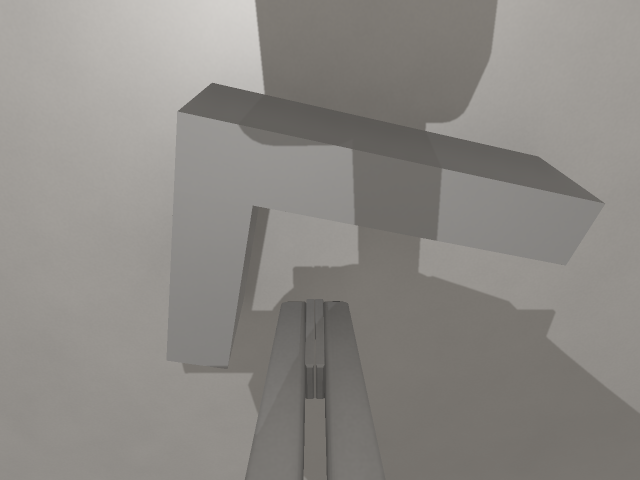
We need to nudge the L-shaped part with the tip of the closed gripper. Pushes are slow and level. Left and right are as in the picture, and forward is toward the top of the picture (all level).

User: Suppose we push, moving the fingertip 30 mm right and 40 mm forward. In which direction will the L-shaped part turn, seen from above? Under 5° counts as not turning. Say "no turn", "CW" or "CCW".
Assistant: CCW

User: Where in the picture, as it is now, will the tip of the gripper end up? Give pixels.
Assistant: (448, 175)

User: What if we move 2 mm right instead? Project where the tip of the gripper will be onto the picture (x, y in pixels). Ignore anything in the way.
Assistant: (322, 314)

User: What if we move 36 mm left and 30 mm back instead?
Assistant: (198, 389)
